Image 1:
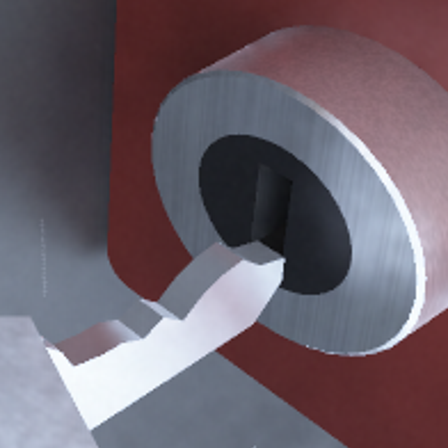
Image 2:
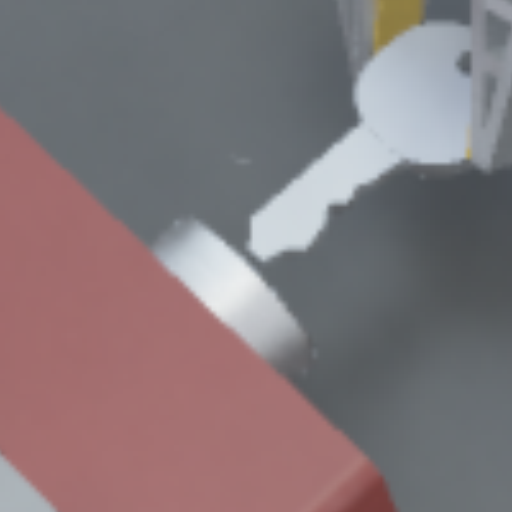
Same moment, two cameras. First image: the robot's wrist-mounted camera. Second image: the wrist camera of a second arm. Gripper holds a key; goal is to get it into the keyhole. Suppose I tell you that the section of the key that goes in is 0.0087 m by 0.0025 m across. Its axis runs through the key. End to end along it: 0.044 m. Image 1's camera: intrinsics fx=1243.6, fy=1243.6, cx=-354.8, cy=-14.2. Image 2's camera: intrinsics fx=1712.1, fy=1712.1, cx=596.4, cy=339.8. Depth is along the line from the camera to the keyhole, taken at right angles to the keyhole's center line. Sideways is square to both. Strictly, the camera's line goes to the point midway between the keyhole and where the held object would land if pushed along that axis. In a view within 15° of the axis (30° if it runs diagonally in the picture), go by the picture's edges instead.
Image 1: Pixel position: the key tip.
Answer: [269, 261]

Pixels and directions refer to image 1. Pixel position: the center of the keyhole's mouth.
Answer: [270, 214]

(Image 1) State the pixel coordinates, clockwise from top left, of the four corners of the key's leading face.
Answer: [257, 240], [284, 257], [281, 281], [254, 264]

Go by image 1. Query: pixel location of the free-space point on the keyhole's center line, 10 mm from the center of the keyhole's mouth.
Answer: [186, 265]

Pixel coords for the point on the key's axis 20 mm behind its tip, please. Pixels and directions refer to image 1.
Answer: [89, 374]

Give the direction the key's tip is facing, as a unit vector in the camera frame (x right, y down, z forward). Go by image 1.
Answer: [0.87, -0.36, 0.34]

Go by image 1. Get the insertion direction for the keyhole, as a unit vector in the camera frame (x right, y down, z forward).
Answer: [0.87, -0.36, 0.34]

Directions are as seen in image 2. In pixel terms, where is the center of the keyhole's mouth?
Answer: [251, 289]

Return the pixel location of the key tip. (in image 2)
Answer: [257, 258]

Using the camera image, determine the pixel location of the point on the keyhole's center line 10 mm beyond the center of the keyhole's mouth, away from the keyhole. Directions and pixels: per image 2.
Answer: [307, 240]

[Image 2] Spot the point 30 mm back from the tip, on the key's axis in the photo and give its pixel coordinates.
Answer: [420, 115]

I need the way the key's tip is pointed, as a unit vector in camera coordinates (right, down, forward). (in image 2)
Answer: [-0.69, 0.67, -0.27]

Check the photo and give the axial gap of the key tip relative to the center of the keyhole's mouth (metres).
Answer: 0.0032 m

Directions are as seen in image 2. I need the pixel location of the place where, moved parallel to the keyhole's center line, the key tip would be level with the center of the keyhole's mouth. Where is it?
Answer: [240, 273]

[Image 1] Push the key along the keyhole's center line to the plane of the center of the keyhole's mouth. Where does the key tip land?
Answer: [295, 244]

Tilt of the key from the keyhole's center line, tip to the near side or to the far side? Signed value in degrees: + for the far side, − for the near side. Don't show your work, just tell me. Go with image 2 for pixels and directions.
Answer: 0

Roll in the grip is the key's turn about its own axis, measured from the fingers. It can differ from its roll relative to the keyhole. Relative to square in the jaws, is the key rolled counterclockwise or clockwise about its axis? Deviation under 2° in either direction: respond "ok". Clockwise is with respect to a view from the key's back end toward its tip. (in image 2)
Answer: Counterclockwise

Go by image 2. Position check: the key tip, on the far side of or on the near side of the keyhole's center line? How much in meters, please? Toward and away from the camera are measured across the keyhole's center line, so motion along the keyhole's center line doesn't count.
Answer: Near side, 0.0016 m
